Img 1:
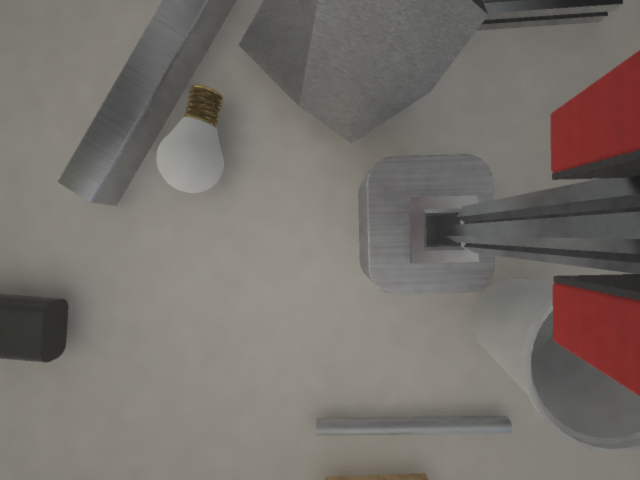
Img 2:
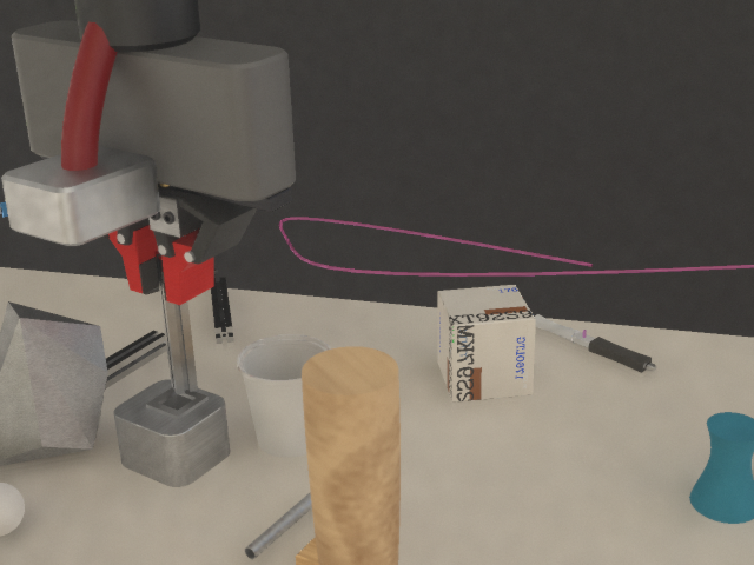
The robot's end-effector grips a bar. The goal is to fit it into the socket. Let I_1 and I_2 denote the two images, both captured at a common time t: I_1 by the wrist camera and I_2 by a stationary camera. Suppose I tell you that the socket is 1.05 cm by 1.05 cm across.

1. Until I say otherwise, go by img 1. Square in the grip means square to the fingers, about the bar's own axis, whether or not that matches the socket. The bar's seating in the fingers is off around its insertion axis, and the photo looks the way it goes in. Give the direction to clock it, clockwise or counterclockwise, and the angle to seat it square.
counterclockwise, 32°

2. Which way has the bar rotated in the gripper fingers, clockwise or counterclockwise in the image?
Clockwise

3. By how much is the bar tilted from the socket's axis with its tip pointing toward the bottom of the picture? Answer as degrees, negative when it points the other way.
0

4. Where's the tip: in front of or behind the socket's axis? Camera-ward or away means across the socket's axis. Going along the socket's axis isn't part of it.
behind

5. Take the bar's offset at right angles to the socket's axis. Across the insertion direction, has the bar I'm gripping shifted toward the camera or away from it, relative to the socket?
It has shifted away from the camera.

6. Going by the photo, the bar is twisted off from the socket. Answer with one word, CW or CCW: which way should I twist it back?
CCW
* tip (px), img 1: (468, 229)
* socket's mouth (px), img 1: (444, 229)
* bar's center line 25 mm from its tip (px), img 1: (519, 228)
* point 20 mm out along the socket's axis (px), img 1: (474, 228)
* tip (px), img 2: (184, 387)
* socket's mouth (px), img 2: (177, 400)
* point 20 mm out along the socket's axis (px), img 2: (172, 362)
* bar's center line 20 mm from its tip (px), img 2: (180, 350)
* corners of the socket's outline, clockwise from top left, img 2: (160, 402), (176, 392), (193, 398), (177, 408)
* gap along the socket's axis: 4.0 mm
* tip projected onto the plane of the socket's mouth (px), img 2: (185, 394)
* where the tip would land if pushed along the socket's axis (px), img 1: (463, 229)

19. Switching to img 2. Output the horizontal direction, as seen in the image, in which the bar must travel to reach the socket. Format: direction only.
left
